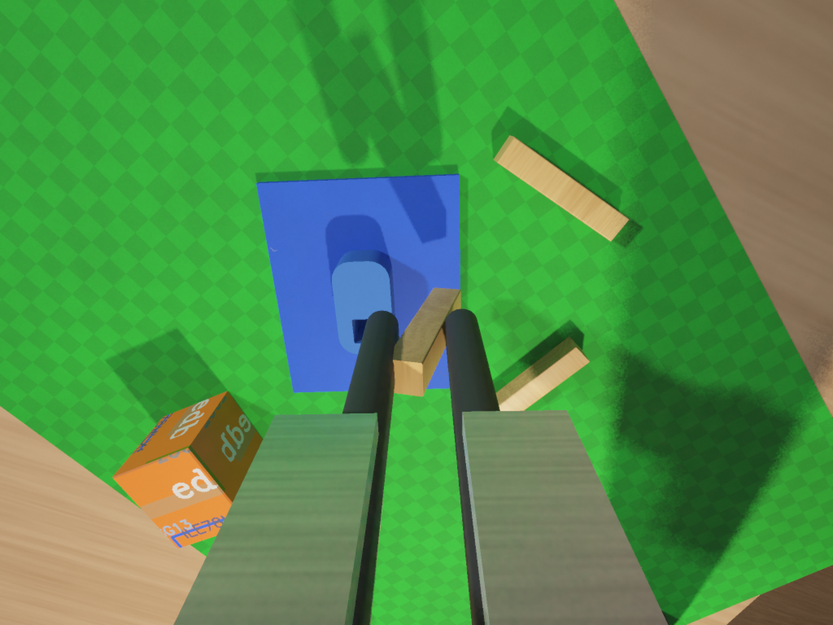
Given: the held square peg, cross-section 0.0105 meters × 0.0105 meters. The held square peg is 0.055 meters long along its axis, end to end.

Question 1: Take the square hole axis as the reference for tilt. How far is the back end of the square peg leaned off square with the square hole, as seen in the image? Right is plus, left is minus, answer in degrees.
-14.7°
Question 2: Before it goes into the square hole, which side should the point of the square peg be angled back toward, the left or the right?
It should be angled back toward the left.
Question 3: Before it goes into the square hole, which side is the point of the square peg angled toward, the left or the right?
It's angled toward the right.
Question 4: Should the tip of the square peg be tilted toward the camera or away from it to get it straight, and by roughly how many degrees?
Away from the camera, 1.7°
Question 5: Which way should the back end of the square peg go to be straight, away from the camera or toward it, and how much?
Toward the camera, 1.7 degrees.
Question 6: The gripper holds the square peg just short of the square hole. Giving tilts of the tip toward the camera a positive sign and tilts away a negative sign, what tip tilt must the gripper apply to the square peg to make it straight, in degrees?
-1.7°
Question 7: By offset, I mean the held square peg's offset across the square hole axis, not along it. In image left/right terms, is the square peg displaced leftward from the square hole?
No
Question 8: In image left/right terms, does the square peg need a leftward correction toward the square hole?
Yes
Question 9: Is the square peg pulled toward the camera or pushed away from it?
pulled
